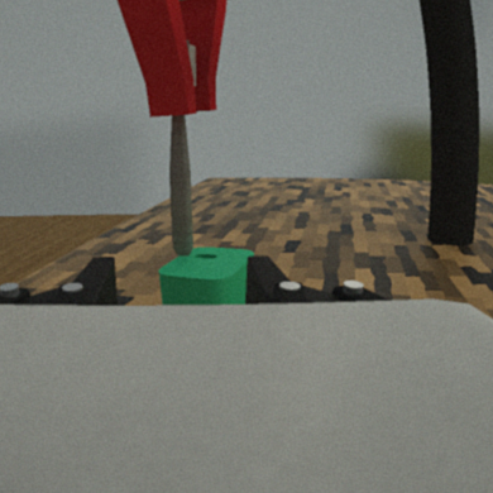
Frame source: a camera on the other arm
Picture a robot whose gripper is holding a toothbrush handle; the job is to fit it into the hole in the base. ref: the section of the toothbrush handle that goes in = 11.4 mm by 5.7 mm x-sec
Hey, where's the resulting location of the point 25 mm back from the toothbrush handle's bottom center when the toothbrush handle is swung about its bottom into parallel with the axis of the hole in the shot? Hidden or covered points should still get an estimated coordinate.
(179, 207)

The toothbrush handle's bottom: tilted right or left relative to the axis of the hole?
left

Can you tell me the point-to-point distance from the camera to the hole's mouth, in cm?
23.2 cm

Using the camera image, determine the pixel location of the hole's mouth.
(205, 256)

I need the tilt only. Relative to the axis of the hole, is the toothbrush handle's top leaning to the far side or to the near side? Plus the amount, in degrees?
4 deg to the far side

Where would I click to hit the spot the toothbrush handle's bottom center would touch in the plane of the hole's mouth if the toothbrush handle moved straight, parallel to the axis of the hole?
(183, 257)

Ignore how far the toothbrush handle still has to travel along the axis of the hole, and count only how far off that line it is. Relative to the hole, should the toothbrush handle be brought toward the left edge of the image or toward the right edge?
It should be brought toward the right edge.

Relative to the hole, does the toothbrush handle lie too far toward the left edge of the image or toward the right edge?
It lies too far toward the left edge.

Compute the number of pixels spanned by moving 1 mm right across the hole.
2.0

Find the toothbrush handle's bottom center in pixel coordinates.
(183, 255)
